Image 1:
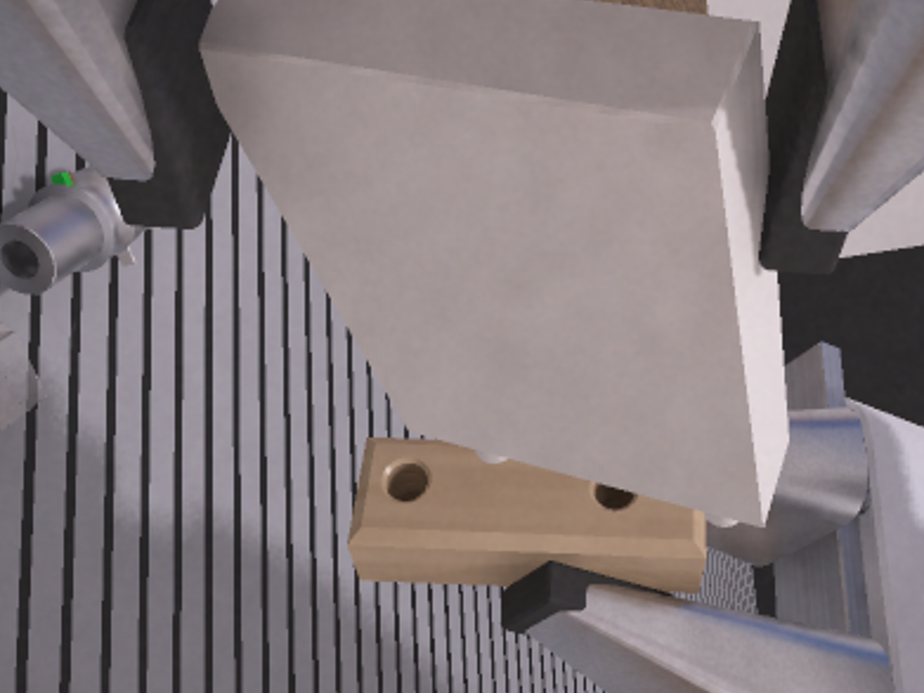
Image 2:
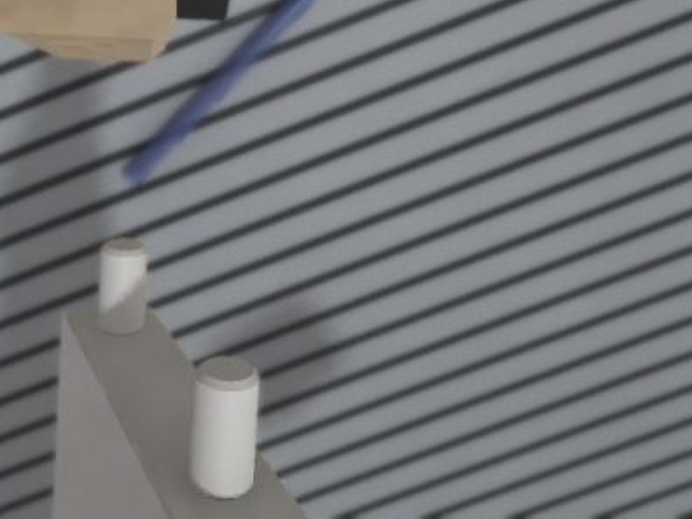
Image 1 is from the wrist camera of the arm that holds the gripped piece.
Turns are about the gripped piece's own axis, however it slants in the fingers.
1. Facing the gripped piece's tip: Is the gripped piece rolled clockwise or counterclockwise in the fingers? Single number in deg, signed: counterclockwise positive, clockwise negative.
18.3
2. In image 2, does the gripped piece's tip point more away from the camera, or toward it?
Toward
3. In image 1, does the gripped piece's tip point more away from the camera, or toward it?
Away
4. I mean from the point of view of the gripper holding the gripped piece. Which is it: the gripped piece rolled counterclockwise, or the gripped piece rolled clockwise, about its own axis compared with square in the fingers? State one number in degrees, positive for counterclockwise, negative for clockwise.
-18.3
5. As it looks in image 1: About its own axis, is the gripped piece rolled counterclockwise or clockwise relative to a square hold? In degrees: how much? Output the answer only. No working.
Clockwise, 18.3°
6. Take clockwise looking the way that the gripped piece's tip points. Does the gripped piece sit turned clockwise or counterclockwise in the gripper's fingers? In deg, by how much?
Clockwise, 18.3°
